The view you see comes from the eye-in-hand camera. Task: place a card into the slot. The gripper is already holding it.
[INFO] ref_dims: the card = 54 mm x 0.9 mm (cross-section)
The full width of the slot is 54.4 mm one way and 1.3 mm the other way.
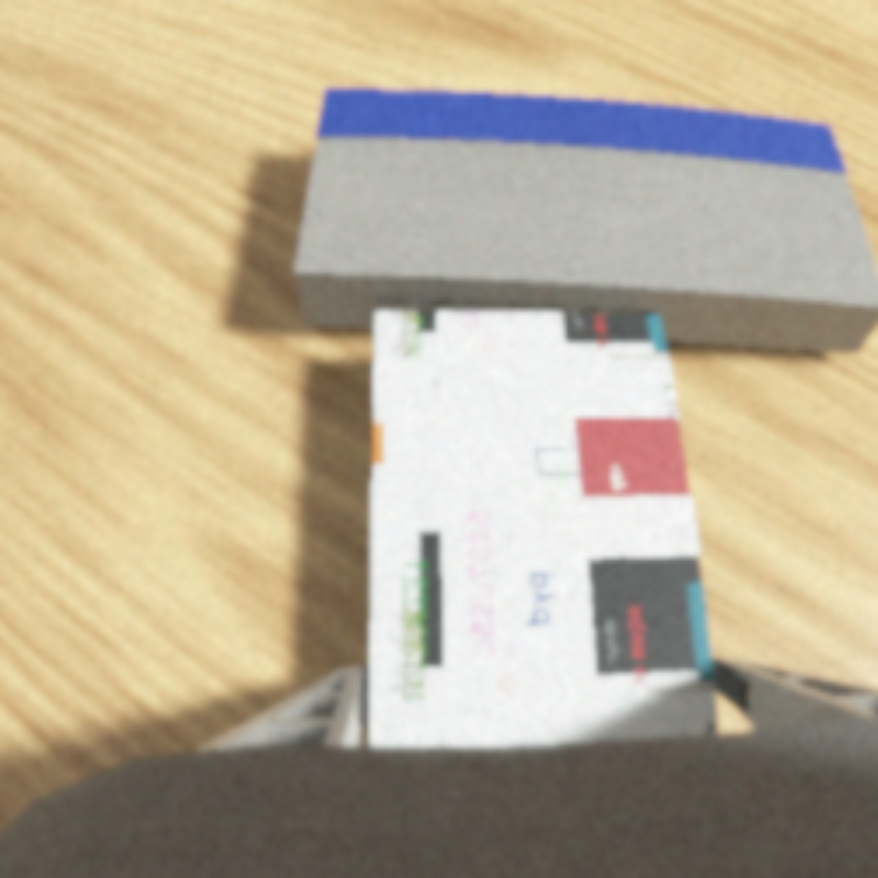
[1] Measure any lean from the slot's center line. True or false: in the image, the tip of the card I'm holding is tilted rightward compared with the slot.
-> False
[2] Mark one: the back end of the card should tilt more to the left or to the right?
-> left
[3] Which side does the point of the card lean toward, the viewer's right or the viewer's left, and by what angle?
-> The viewer's left, 3°
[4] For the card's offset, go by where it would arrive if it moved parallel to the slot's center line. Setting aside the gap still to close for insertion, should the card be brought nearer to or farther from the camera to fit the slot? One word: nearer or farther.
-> farther
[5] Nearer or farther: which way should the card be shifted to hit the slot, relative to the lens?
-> Farther
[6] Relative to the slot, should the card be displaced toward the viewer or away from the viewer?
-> Away from the viewer
